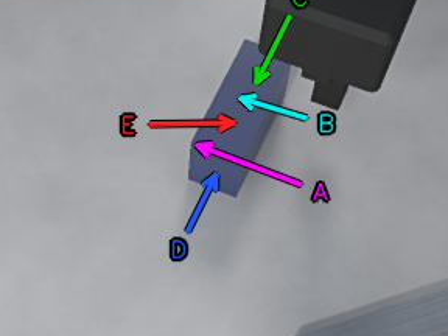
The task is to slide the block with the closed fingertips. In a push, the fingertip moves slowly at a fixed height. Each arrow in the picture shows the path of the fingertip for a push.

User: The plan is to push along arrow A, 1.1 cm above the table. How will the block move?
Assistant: It slides, and turns clockwise by about 45° (seen from above).
